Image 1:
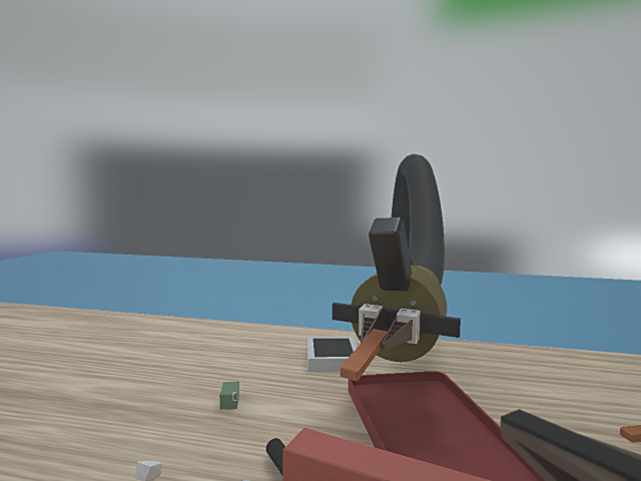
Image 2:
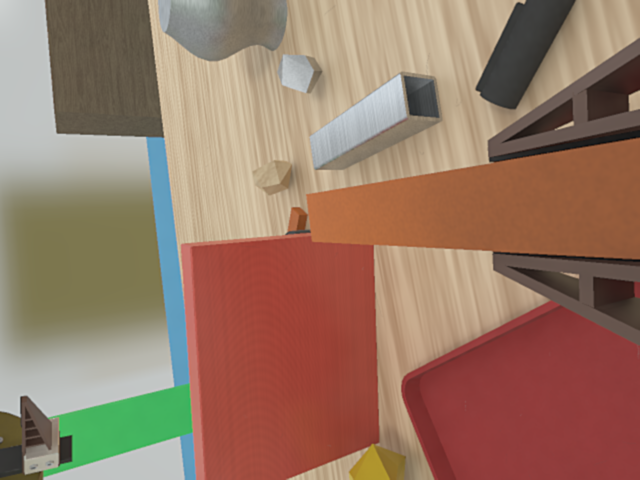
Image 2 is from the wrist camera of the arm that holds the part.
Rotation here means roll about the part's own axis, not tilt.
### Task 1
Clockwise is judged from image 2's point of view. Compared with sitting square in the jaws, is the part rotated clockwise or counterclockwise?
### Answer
counterclockwise
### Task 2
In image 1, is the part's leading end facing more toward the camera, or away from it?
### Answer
toward
